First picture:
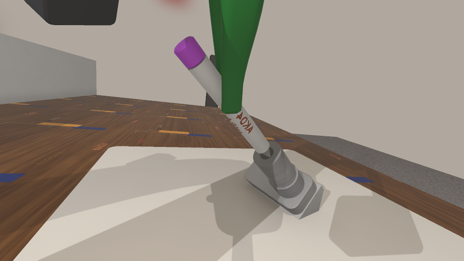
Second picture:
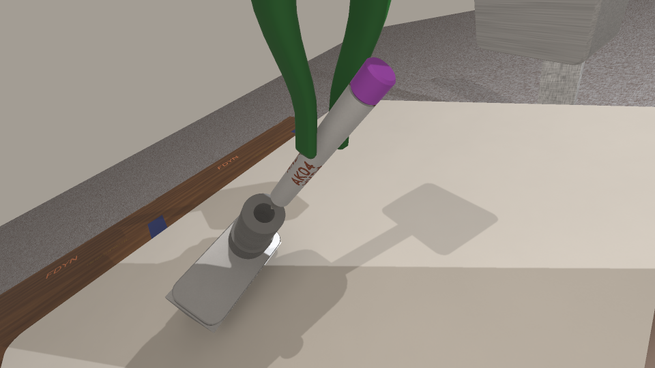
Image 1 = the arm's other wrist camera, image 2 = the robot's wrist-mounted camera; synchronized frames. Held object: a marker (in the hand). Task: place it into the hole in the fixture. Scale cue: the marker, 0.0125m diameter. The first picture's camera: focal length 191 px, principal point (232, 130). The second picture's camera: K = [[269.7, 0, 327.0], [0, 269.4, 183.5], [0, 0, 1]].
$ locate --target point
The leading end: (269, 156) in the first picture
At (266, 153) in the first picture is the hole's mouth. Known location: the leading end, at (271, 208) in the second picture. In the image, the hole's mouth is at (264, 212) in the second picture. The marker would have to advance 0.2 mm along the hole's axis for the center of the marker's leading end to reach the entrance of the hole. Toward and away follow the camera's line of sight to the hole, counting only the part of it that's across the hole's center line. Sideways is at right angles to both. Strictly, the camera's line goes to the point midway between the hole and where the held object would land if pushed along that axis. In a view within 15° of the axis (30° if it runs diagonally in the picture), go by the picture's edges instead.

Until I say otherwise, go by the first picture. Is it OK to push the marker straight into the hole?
No. Tilt the marker's tail end 6° away from the viewer, pivoting on its leading end. Shift the marker 0.5 mm to the left and 5.6 mm away from the viewer. Then guide it straight in.
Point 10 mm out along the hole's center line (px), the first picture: (261, 146)
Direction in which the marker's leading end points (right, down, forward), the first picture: [0.51, 0.58, 0.64]
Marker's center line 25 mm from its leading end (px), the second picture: (285, 190)
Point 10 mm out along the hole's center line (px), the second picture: (267, 206)
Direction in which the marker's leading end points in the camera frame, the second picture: [-0.48, 0.48, 0.74]
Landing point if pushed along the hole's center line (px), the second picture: (271, 208)
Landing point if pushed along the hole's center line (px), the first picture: (269, 156)
